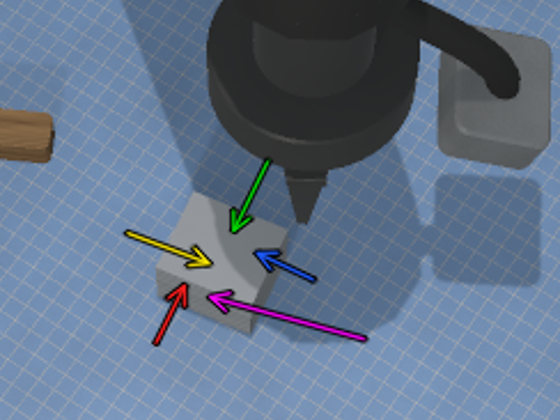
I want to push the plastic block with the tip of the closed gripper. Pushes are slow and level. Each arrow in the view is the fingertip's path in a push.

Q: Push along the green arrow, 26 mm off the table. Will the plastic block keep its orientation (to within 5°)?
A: Yes.

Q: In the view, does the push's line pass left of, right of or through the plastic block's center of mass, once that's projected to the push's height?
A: Through it

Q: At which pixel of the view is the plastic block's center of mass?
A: [222, 263]

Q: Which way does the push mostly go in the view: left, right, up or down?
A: down
